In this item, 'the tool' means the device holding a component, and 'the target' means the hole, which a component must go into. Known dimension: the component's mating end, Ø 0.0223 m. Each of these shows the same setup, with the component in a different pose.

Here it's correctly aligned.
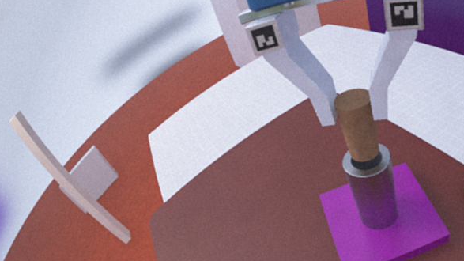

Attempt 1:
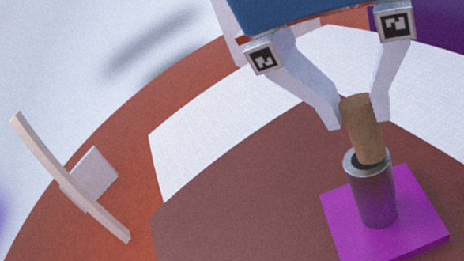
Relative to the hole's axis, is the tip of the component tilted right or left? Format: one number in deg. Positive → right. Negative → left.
3.9

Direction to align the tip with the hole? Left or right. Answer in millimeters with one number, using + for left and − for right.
4
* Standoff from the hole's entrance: 2 mm

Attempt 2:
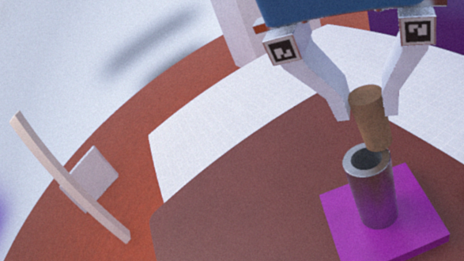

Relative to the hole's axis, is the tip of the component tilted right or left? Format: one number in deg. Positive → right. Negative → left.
5.0

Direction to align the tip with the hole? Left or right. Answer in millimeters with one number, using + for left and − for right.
11
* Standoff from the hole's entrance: 1 mm

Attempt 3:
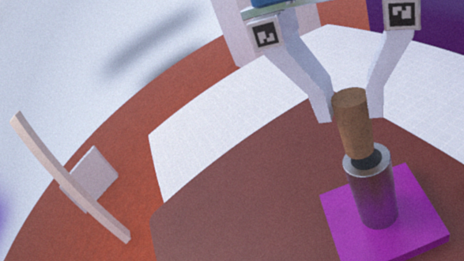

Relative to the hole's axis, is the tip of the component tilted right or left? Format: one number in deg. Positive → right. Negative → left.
-1.8

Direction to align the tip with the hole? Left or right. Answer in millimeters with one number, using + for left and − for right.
-3
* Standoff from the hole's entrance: 7 mm

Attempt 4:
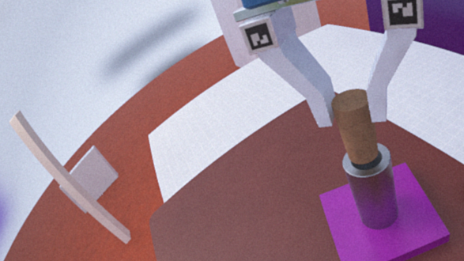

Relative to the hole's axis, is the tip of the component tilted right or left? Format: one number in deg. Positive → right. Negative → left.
0.0

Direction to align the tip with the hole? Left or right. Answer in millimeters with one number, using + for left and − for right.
-1
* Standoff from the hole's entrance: 10 mm

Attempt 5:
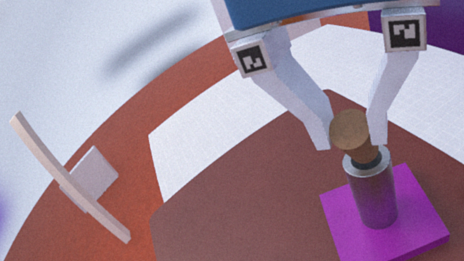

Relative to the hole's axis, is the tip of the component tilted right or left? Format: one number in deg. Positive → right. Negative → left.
7.1

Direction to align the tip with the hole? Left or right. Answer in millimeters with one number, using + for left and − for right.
0
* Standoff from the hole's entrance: 9 mm

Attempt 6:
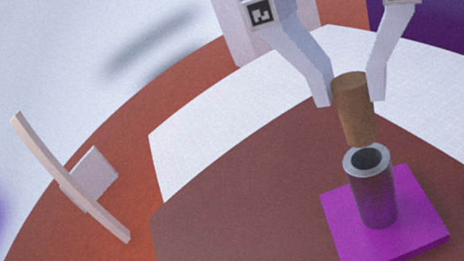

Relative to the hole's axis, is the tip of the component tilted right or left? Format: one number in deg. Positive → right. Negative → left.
-0.4

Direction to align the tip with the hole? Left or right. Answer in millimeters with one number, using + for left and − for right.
0
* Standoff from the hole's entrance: 19 mm

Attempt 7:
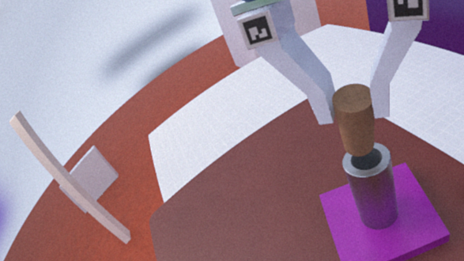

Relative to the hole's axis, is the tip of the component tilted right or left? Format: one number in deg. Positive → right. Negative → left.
-3.5

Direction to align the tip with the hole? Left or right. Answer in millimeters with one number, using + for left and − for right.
-3
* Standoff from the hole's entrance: 15 mm
